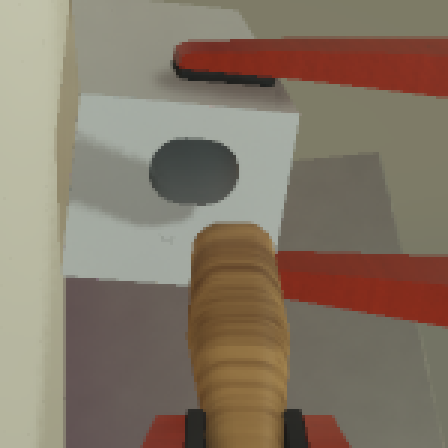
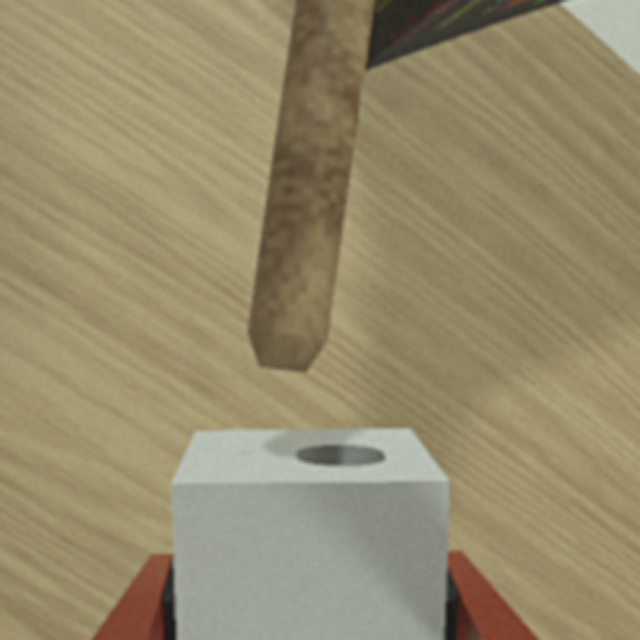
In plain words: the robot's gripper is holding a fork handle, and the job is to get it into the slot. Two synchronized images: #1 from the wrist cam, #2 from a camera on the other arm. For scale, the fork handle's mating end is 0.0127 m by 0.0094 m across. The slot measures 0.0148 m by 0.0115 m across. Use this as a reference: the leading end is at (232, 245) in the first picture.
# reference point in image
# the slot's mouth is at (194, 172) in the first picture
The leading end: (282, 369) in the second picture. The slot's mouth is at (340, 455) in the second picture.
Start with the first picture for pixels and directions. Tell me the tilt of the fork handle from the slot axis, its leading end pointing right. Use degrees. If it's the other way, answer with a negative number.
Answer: 4

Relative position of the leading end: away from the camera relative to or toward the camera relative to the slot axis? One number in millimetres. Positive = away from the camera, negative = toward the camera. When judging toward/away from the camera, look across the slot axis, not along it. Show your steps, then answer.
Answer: The first picture: leading end at (232, 245), slot at (194, 172)
The second picture: leading end at (282, 369), slot at (340, 455)
Let g be the gap along the axis, d the offset away from the first picture's camera, and s the offset to the right in the first picture
s ≈ 2.3 mm
In the first picture it looks 12.9 mm out along the axis: 0.36 g + 0.93 d - 0.01 s = 12.9
In the second picture it looks 10.4 mm out along the axis: 0.98 g - 0.09 d - 0.17 s = 10.4
Solving: g = 11.9 mm, d = 9.3 mm
Final answer: 9.3

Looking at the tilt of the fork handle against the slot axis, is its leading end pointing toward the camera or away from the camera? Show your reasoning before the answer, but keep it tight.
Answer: Leading end at (232, 245)
50 mm back along its center line: (238, 343)
If it were straight, that would be at (284, 403)
The difference has a component of 67.1 px toward the camera
At about 6.96 px/mm, that's 67.1 / 6.96 = 9.6 mm
Its back end leans asin(9.6 / 50) = 11° that way, so its leading end points away from the camera
Final answer: away

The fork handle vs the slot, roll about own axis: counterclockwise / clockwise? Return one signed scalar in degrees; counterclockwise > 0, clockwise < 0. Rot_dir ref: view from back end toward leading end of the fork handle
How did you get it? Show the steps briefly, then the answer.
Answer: Across its leading end, its midline runs from (208, 245) to (256, 245)
Matched to the slot, that would run from (208, 242) to (256, 248)
So it's rolled about 7° counterclockwise
Final answer: 7

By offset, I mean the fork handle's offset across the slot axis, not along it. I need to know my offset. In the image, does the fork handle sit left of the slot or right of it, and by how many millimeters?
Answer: Right of it, 2.3 mm

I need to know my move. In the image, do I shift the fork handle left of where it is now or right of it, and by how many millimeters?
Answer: Left of it, 2.3 mm

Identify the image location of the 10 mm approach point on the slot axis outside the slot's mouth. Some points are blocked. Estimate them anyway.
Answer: (201, 194)

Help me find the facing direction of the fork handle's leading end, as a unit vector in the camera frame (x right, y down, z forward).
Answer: [0.00, -0.37, 0.93]

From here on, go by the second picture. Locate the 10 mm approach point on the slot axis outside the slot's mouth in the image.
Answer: (340, 378)

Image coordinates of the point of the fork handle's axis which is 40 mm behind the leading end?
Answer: (326, 59)

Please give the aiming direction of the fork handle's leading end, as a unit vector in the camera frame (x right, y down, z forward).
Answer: [-0.14, 0.98, 0.13]

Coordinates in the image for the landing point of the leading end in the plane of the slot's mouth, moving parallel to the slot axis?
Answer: (283, 464)

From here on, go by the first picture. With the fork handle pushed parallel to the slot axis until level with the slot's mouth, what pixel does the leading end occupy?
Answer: (223, 217)

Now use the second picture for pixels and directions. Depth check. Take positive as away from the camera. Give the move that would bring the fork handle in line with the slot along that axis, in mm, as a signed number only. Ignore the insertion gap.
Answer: +6.1

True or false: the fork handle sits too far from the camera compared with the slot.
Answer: False
